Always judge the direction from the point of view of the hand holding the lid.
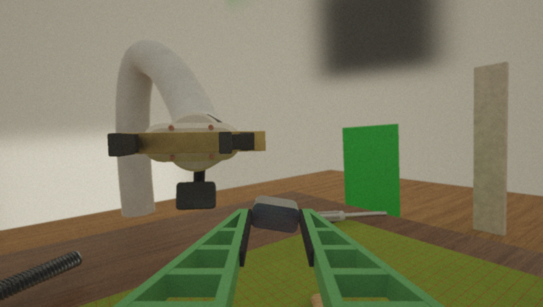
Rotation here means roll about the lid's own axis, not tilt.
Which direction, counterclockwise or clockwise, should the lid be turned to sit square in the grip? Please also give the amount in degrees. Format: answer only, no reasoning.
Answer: Counterclockwise, 9 degrees
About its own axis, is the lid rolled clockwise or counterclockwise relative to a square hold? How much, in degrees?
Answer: Clockwise, 9 degrees
